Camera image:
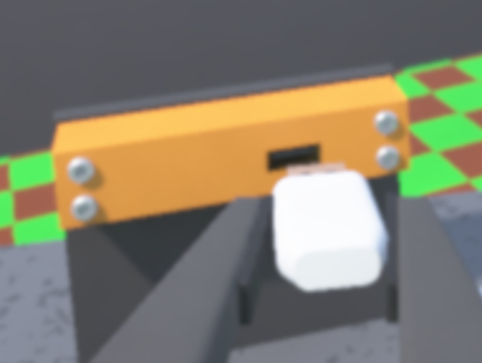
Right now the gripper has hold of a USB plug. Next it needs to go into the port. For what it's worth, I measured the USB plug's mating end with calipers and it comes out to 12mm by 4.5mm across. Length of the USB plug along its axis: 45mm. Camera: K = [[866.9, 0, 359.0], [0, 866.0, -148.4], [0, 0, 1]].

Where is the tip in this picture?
[316, 175]
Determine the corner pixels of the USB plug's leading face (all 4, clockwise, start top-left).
[287, 167], [344, 162], [344, 183], [288, 188]
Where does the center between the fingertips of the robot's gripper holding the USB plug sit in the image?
[331, 210]
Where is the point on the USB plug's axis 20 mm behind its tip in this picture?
[324, 210]
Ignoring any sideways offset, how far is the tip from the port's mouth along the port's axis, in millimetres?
13 mm
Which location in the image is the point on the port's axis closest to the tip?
[303, 185]
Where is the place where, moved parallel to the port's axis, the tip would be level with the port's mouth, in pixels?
[305, 148]
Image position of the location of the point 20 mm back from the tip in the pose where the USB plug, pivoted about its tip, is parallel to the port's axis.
[335, 225]
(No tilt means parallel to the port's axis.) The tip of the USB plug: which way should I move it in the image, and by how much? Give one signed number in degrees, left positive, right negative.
3°
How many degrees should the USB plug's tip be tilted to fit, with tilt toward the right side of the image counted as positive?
-3°
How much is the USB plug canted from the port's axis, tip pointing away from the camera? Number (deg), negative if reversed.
11
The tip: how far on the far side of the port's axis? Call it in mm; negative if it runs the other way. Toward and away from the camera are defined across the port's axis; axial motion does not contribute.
-1
